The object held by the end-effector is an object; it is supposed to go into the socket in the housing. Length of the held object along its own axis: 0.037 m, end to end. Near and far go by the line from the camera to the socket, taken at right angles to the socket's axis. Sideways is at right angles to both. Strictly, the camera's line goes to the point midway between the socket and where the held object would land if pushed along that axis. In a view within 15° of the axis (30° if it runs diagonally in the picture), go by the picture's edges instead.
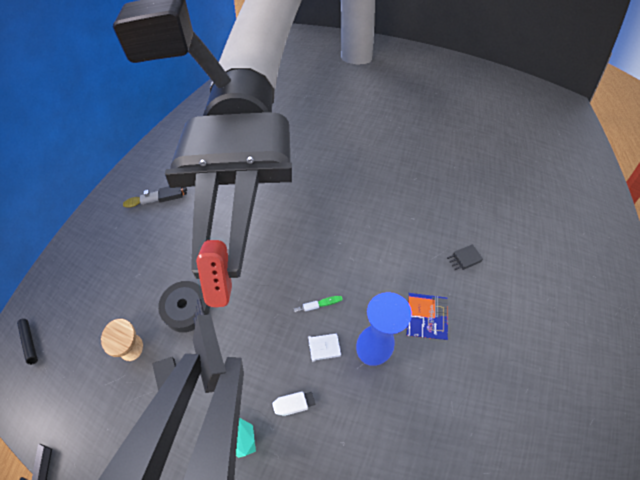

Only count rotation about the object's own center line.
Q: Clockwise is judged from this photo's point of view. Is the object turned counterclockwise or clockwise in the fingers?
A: Clockwise
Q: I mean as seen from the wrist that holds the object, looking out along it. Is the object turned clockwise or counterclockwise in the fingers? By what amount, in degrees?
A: Clockwise, 24°
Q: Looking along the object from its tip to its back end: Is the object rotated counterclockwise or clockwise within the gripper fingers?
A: Counterclockwise
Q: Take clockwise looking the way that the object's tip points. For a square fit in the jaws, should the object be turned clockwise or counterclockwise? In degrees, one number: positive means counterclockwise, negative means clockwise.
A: 24
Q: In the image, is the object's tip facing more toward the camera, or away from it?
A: Away
